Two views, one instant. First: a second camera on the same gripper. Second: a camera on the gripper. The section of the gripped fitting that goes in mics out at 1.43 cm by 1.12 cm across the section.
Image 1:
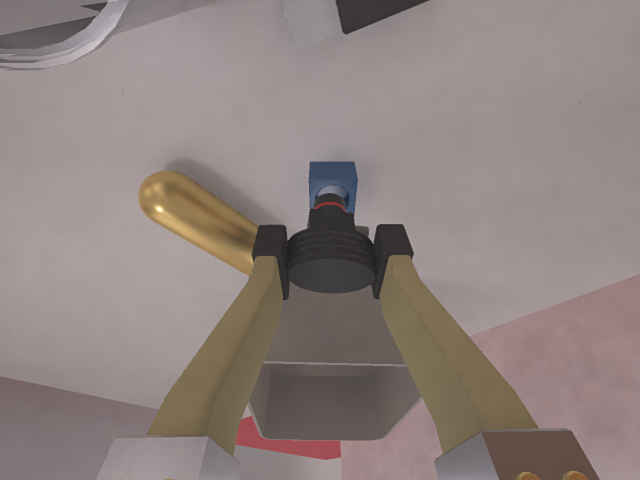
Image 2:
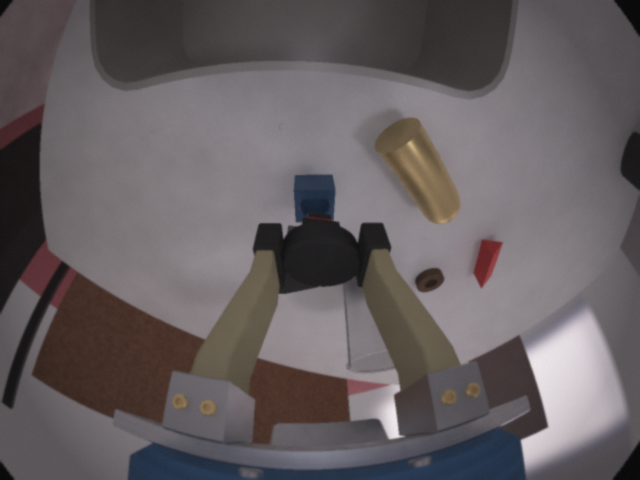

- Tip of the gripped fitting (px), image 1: (329, 204)
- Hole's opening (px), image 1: (332, 200)
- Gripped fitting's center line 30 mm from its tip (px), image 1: (331, 259)
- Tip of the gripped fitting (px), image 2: (318, 219)
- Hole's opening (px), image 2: (314, 207)
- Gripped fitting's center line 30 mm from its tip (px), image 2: (321, 254)
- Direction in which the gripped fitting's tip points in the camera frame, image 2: [-0.02, -0.57, 0.82]
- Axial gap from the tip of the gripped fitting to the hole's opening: 0.73 cm
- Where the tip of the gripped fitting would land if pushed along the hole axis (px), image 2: (318, 211)
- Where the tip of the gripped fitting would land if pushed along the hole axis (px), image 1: (328, 195)

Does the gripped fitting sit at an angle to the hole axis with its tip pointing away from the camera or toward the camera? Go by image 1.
Toward

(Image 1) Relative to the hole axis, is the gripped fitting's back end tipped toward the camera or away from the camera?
Away

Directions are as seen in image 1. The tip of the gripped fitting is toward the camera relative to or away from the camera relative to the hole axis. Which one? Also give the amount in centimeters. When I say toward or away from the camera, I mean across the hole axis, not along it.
Toward, 0.30 cm

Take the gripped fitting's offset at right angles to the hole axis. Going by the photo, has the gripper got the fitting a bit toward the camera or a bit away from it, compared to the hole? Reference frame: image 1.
A bit toward the camera, 3.0 mm.

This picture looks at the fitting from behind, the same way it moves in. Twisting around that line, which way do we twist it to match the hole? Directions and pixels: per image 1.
Counterclockwise.
